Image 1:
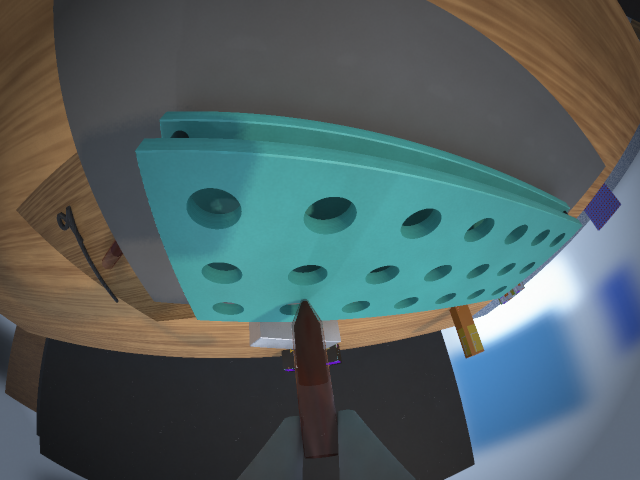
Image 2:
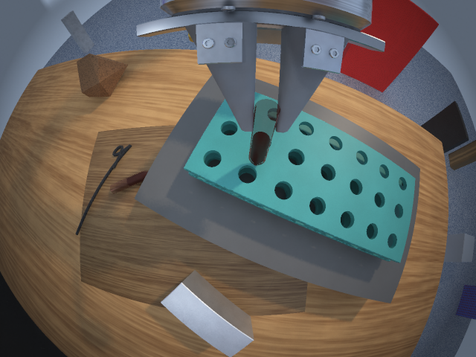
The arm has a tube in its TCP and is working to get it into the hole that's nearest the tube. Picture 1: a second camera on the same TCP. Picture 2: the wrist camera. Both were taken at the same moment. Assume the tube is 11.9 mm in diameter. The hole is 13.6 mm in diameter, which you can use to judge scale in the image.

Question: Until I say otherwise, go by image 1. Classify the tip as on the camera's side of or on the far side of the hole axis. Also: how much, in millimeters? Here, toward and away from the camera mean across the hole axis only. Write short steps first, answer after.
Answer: Image 1: tip at (304, 300), hole at (294, 309)
Image 2: tip at (255, 164), hole at (247, 174)
Let g be the gap along the axis, d the offset away from image 1's camera, and s the offset to the right in image 1
s ≈ 4.4 mm
In image 1 it looks -3.1 mm out along the axis: 0.92 g + 0.39 d - 0.01 s = -3.1
In image 2 it looks 8.4 mm out along the axis: 0.28 g - 0.96 d - 0.04 s = 8.4
Solving: g = 0.4 mm, d = -8.8 mm
Final answer: 8.8 mm to the camera's side

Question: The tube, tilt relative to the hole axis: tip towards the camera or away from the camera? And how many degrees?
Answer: 6 deg away

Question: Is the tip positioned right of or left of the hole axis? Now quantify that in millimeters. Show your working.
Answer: Tip at (304, 300), hole at (294, 309)
Gap along the axis ≈ 0.3 mm
Pushed straight in, it lands at (304, 300)
Its miss has a component of 10.4 px right
Scale that way ≈ 2.38 px/mm
Offset = 10.4 / 2.38 = 4.4 mm
Final answer: 4.4 mm right

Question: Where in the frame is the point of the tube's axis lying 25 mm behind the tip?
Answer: (310, 359)

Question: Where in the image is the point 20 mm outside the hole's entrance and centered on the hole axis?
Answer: (299, 353)

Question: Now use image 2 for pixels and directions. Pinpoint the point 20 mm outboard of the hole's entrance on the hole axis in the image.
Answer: (249, 165)

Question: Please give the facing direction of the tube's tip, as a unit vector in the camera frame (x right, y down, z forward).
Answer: [-0.01, 0.36, 0.93]

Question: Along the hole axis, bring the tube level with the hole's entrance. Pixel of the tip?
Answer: (255, 164)
